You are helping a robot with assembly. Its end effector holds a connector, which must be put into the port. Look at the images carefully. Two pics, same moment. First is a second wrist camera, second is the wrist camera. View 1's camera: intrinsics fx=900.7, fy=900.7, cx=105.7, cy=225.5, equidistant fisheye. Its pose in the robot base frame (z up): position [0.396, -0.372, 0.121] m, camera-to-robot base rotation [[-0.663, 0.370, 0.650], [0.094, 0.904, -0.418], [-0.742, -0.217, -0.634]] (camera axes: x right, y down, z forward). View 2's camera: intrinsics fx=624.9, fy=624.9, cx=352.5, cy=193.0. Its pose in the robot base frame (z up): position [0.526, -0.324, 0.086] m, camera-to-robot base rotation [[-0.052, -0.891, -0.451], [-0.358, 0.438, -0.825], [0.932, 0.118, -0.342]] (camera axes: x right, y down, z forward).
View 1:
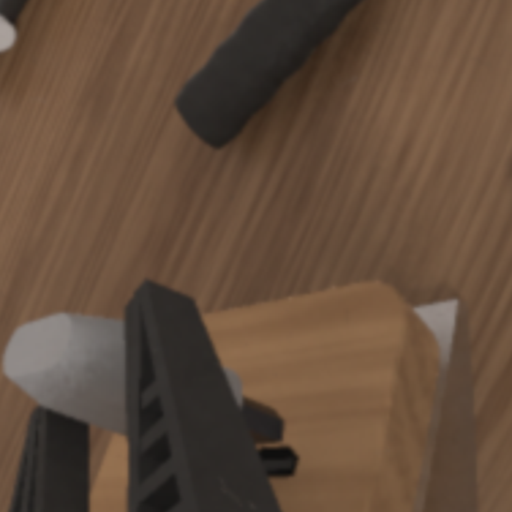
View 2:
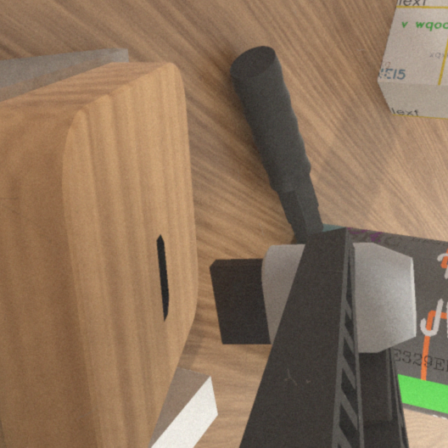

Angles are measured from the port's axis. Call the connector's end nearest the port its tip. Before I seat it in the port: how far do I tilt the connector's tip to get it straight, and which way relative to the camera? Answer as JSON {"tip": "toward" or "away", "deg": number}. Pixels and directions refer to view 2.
{"tip": "toward", "deg": 13}
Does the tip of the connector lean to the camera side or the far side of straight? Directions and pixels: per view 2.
It leans to the far side, by 13°.
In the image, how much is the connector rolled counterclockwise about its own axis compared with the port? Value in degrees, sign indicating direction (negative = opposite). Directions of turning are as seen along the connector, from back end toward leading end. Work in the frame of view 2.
-1
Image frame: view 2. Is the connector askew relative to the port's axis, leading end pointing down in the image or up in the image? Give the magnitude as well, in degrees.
0°
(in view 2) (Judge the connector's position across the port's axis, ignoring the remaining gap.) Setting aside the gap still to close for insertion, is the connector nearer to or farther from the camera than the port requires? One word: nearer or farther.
farther
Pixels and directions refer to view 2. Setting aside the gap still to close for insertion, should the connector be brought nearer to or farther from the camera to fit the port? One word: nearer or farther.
nearer
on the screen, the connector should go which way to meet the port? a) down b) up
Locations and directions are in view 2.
b
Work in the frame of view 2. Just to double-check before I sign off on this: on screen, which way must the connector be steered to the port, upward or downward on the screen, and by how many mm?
Upward, 4.0 mm
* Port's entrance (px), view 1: [255, 463]
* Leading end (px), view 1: [244, 430]
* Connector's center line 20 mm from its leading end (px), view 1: [121, 381]
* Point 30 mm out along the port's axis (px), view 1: [106, 346]
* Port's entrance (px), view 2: [163, 276]
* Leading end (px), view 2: [219, 299]
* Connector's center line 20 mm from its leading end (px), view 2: [339, 298]
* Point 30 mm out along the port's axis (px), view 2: [349, 272]
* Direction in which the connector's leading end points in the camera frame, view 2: [-0.99, 0.04, 0.16]
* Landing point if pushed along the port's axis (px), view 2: [166, 300]
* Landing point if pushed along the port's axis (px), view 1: [282, 460]
